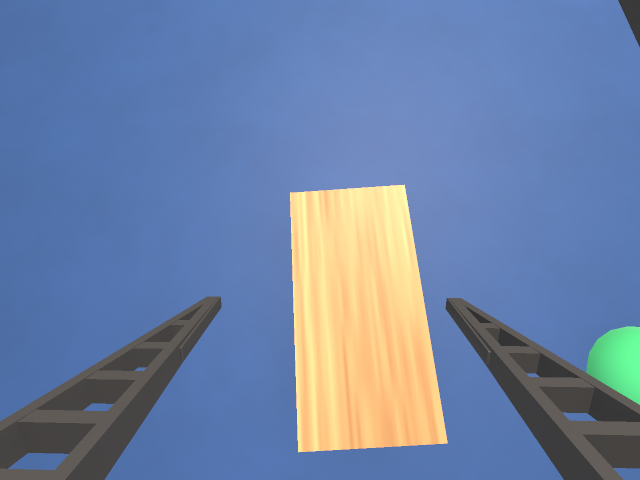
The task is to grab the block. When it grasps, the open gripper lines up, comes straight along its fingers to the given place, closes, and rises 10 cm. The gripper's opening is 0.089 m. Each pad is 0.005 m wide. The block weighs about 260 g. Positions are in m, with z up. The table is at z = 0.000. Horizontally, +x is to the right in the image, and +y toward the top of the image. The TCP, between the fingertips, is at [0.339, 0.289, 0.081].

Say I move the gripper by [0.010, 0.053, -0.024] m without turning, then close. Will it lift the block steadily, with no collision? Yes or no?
Yes

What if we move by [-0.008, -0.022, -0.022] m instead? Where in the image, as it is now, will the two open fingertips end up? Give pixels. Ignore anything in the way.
[214, 358] and [417, 361]

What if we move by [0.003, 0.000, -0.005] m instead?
[233, 303] and [449, 305]

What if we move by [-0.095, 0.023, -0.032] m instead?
[68, 268] and [234, 268]

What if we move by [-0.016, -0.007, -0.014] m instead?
[194, 322] and [400, 324]
